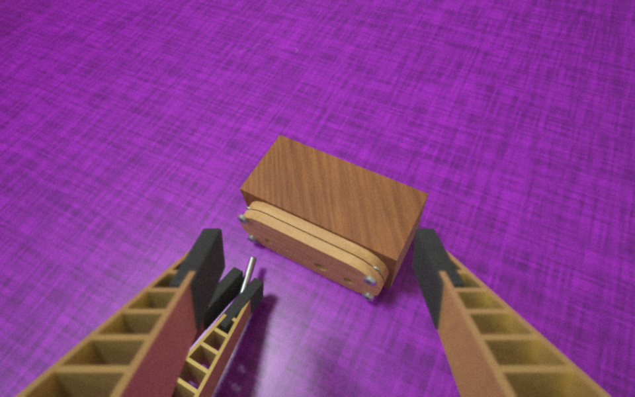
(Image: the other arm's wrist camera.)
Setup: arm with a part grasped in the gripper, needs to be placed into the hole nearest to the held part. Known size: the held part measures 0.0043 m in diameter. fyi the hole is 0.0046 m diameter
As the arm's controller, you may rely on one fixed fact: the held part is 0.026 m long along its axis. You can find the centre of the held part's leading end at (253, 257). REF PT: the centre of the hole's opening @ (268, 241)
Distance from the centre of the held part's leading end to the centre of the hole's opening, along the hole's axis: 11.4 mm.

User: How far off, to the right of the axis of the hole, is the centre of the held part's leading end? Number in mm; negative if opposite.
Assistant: -2
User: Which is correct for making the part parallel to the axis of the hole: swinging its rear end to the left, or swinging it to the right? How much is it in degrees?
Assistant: 16 degrees left
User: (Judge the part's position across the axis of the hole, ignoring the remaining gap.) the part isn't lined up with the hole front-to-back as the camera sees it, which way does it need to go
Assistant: forward, toward the camera
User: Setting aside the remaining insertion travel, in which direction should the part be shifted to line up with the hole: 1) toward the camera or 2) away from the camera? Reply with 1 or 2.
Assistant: 1
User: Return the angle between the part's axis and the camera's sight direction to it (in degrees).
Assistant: 70
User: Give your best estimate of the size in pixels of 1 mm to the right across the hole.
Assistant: 1.8
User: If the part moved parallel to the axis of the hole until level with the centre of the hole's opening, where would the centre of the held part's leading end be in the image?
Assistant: (264, 240)
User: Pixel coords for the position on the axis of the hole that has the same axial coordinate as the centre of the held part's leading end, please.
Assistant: (257, 258)
